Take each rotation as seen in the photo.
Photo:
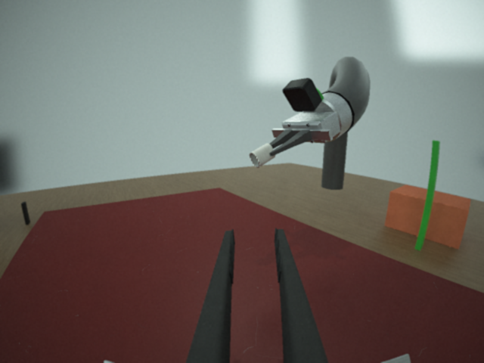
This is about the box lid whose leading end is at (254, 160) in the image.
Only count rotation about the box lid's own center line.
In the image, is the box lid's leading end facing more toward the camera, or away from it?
toward

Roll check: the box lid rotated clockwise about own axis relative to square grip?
no
